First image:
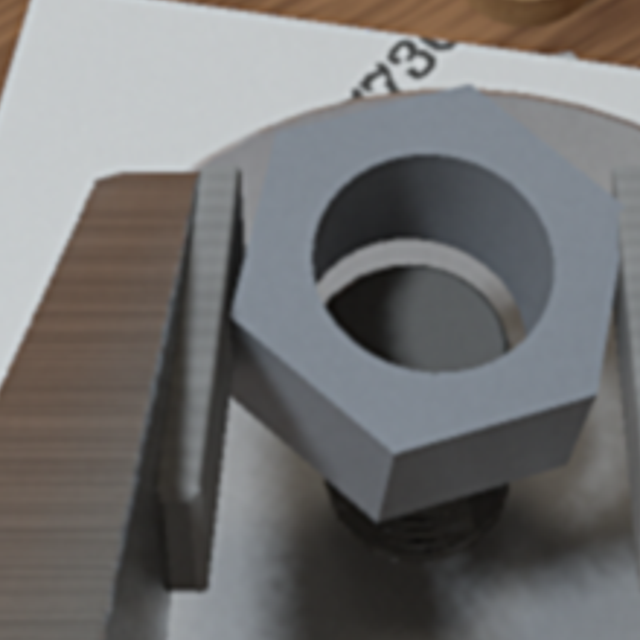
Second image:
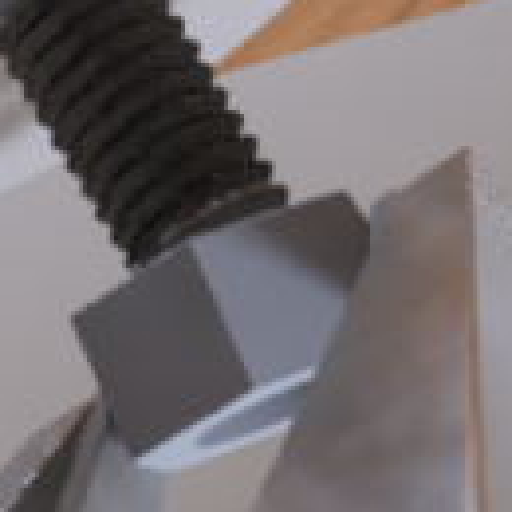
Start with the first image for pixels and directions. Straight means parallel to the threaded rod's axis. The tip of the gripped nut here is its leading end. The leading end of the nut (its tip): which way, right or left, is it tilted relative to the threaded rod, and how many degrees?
Left, 7°
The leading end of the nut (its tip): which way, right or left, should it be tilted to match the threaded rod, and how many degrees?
Right, 7°
